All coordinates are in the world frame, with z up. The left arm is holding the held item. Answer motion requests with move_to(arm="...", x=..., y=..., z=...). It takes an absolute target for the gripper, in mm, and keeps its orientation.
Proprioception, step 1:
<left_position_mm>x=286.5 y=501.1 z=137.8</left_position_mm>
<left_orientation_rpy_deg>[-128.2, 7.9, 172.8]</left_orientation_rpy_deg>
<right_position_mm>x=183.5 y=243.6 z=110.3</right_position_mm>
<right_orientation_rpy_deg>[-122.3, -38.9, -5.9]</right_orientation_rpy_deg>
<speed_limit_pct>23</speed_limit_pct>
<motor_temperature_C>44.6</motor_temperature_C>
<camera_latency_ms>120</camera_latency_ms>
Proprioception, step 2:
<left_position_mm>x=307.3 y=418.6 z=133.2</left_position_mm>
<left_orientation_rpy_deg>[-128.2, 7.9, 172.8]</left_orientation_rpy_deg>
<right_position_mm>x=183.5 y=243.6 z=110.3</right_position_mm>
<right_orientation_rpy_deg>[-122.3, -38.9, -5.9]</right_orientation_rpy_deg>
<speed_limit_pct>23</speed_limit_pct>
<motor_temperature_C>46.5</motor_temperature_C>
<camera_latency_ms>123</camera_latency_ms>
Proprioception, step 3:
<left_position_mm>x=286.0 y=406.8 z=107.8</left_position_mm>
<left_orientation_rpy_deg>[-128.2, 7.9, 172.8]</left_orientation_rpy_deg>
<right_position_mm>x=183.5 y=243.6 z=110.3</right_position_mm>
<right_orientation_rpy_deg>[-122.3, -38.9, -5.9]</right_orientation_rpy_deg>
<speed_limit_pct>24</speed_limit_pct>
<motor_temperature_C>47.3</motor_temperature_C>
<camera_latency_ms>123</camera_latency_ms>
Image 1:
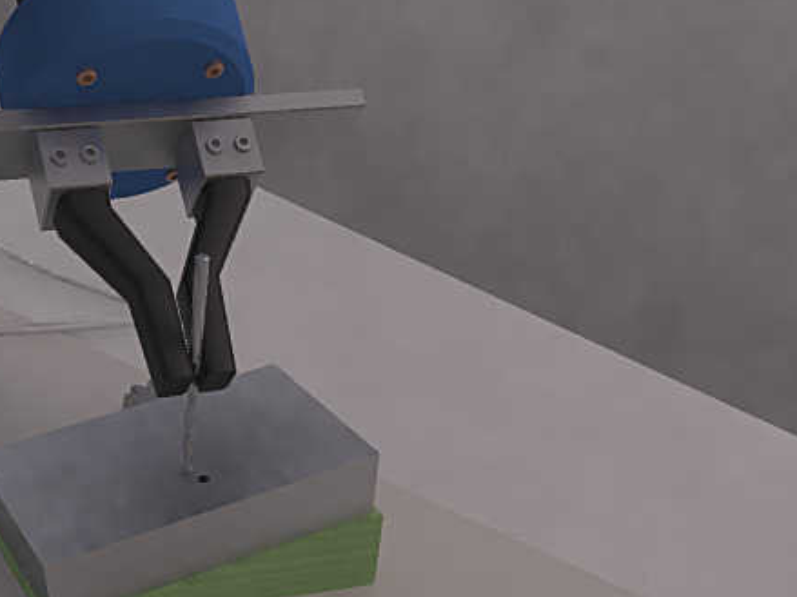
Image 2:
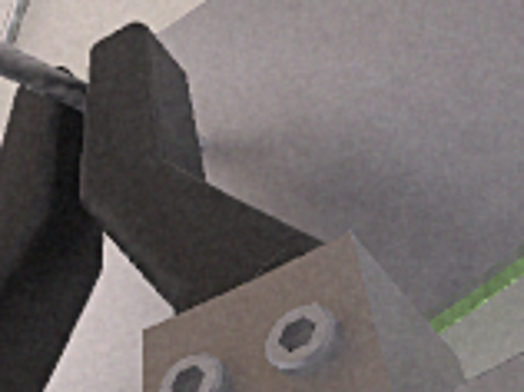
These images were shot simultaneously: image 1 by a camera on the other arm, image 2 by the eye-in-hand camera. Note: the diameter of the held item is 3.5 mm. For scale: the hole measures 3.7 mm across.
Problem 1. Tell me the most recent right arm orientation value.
[-122.3, -38.9, -5.9]
